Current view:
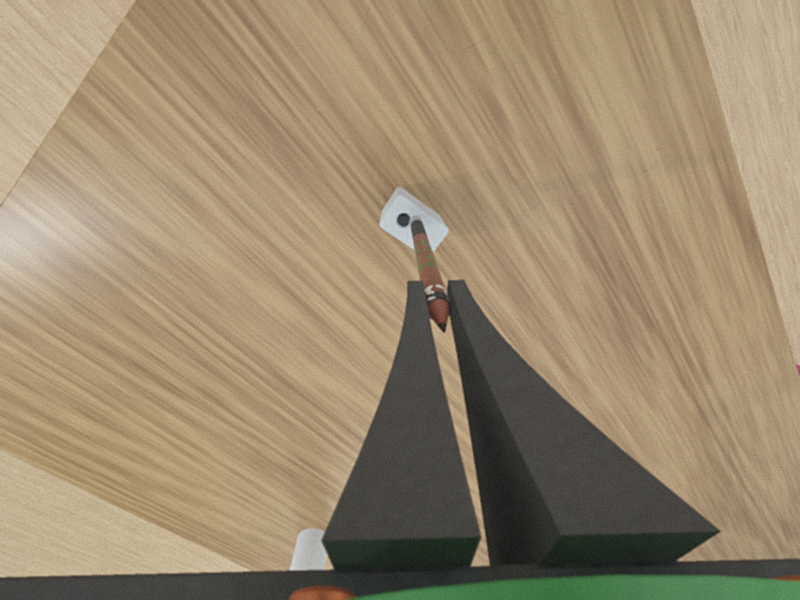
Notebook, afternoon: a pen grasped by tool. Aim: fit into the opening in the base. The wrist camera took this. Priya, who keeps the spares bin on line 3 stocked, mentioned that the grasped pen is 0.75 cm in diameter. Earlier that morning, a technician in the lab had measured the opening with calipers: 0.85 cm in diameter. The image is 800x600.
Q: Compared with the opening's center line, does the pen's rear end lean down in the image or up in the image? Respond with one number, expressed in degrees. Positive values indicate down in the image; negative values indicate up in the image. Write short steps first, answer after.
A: Leading end at (415, 221)
50 mm back along its center line: (422, 246)
If it were straight, that would be at (422, 246)
The difference has a component of 0.0 px up in the image
At about 2.13 px/mm, that's 0.0 / 2.13 = 0.0 mm
Its rear end leans asin(0.0 / 50) = 0° that way
Answer: 0

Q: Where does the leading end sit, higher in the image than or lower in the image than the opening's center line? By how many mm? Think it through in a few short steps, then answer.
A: Leading end at (415, 221), opening at (403, 220)
Gap along the axis ≈ 0.4 mm
Pushed straight in, it lands at (415, 221)
Its miss has a component of 1.1 px down in the image
Scale that way ≈ 1.68 px/mm
Offset = 1.1 / 1.68 = 0.7 mm
Answer: Lower, 0.7 mm

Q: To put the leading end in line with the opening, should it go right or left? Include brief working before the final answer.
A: Leading end at (415, 221), opening at (403, 220)
Gap along the axis ≈ 0.4 mm
Pushed straight in, it lands at (415, 221)
Its miss has a component of 11.9 px right
Scale that way ≈ 1.67 px/mm
Offset = 11.9 / 1.67 = 7.1 mm
Answer: Left

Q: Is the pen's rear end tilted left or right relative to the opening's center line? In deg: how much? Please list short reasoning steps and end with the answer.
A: Leading end at (415, 221)
50 mm back along its center line: (422, 246)
If it were straight, that would be at (422, 246)
The difference has a component of 0.0 px right
At about 2.2 px/mm, that's 0.0 / 2.2 = 0.0 mm
Its rear end leans asin(0.0 / 50) = 0° that way
Answer: 0°

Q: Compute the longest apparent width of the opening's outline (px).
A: 14 px

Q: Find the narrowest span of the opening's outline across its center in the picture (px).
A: 14 px

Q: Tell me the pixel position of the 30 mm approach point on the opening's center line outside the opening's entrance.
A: (405, 233)

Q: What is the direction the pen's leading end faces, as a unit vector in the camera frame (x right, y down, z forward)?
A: [-0.01, -0.45, 0.89]

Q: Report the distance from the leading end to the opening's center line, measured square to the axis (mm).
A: 7.2 mm
